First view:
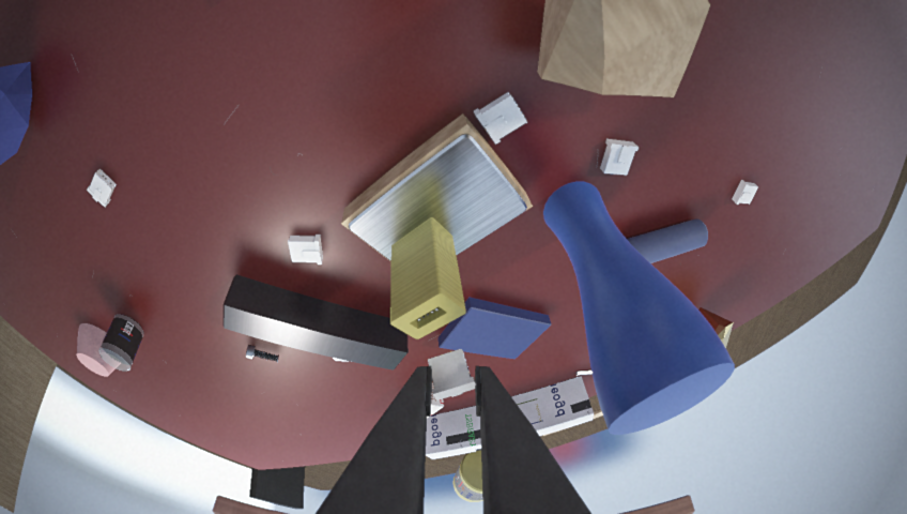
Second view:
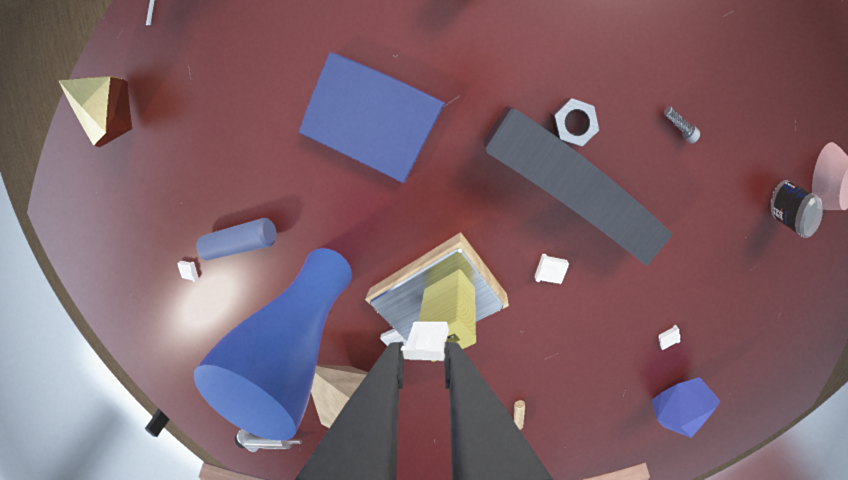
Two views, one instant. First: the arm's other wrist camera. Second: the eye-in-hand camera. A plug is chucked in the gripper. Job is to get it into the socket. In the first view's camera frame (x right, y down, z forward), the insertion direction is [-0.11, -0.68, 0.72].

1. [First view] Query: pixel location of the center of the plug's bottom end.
[445, 356]
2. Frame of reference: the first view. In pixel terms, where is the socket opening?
[428, 318]
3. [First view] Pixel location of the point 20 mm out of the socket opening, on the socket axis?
[432, 369]
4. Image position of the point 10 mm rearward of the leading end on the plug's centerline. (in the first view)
[451, 379]
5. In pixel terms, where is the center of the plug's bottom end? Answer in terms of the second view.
[431, 325]
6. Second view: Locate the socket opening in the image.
[444, 342]
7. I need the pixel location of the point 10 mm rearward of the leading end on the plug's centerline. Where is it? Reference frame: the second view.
[425, 345]
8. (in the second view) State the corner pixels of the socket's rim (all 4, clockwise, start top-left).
[428, 345], [454, 332], [460, 340], [435, 351]
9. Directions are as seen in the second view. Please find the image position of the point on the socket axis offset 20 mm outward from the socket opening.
[441, 378]
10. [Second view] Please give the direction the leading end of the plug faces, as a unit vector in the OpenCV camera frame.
[0.23, -0.50, 0.84]
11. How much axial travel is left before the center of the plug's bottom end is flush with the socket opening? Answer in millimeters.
7.0 mm
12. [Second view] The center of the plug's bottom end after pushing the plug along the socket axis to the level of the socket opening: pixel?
[433, 314]
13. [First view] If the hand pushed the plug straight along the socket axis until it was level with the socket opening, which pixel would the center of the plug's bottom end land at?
[443, 340]
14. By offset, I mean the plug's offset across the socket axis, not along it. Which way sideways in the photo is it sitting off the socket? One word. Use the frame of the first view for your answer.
right
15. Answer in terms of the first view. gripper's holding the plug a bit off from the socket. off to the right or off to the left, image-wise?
to the right
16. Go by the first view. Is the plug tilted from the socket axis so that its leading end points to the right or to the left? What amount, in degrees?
Left, 7 deg
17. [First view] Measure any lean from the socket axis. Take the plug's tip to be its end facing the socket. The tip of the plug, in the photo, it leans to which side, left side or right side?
left
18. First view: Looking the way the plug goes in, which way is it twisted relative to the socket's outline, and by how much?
Clockwise, 25°
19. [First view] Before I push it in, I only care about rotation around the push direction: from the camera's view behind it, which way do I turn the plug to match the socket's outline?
Counterclockwise
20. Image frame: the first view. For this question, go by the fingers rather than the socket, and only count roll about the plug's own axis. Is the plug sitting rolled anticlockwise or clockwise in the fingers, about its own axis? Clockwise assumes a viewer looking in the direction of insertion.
Anticlockwise
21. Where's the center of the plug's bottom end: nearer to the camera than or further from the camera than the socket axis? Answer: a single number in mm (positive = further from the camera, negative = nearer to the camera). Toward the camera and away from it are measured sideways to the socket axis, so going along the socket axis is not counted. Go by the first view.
15.2
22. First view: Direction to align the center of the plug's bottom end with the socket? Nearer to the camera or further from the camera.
Nearer
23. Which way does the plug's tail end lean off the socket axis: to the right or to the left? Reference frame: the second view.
Left
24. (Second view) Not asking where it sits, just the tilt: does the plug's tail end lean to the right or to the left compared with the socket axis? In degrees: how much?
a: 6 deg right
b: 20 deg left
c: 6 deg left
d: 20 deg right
c
